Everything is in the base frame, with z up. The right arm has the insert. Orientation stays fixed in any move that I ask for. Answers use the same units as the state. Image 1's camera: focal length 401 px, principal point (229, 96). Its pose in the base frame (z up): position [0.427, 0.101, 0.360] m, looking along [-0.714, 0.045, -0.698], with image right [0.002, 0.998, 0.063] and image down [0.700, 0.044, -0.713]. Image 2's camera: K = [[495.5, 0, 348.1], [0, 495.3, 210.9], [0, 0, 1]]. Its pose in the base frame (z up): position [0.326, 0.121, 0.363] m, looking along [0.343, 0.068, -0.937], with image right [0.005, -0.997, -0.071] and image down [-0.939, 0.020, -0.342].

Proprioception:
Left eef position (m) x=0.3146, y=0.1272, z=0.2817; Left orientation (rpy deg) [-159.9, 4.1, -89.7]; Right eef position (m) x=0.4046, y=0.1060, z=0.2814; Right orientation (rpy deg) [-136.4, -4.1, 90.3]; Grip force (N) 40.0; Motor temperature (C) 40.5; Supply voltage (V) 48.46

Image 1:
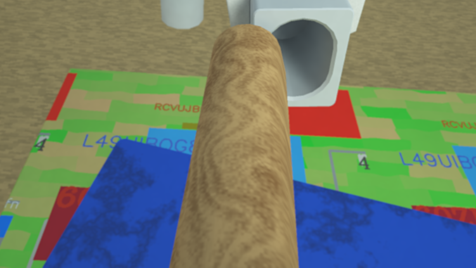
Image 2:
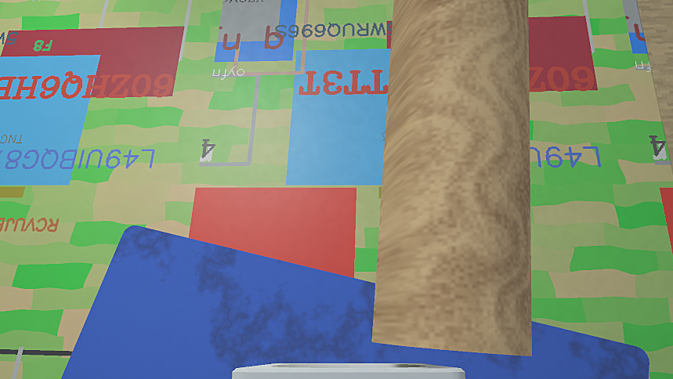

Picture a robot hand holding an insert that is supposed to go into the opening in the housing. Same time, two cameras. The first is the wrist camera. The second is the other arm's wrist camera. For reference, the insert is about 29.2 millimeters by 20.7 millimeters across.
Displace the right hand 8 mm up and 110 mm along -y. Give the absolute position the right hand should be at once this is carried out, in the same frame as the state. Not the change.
x=0.4046, y=-0.0040, z=0.2894
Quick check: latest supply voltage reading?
48.46 V
